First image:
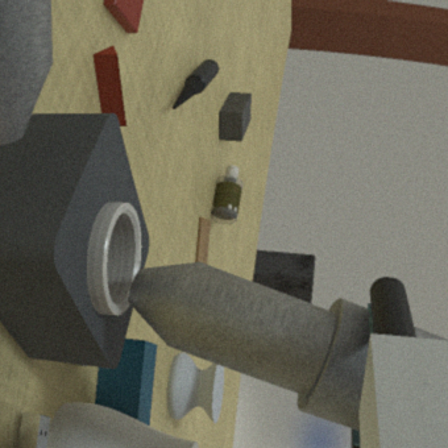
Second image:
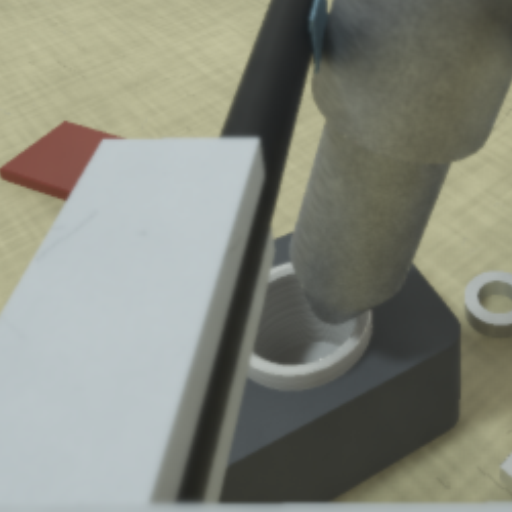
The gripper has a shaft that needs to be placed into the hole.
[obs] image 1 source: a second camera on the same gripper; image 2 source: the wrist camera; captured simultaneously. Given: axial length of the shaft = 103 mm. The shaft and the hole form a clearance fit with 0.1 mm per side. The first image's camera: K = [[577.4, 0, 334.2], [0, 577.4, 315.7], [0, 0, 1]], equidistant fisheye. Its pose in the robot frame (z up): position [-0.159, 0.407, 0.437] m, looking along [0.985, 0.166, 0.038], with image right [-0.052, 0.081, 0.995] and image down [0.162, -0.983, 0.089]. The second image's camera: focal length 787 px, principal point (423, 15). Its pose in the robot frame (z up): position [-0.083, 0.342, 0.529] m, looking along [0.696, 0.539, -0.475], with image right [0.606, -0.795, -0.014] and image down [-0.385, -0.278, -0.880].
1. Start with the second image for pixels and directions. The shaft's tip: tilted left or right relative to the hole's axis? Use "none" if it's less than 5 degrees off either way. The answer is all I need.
Left
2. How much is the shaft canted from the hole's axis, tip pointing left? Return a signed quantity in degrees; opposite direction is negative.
17
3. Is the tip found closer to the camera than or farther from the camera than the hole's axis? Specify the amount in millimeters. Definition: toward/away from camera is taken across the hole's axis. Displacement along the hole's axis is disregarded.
2.3 mm closer
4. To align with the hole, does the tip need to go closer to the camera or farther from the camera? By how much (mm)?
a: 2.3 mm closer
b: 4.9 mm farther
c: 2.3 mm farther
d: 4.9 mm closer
c
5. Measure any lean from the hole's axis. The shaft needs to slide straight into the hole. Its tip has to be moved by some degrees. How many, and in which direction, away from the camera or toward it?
4 degrees, toward the camera.
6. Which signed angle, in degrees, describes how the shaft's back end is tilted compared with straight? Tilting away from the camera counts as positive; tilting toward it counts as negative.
-4°
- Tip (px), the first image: (134, 285)
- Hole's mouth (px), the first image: (124, 259)
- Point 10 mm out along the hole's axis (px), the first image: (156, 261)
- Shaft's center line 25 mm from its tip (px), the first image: (211, 314)
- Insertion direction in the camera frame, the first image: [-1.00, -0.09, -0.04]
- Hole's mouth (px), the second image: (300, 312)
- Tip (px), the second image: (332, 305)
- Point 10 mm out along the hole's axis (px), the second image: (296, 281)
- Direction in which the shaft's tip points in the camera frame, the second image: [-0.28, 0.84, 0.46]
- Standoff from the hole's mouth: 3.0 mm
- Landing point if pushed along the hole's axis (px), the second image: (333, 314)
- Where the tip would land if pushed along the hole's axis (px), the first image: (125, 284)
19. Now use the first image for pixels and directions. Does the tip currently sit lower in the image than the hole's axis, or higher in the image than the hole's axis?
Lower
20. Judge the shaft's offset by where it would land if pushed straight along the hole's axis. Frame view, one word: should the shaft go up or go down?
up
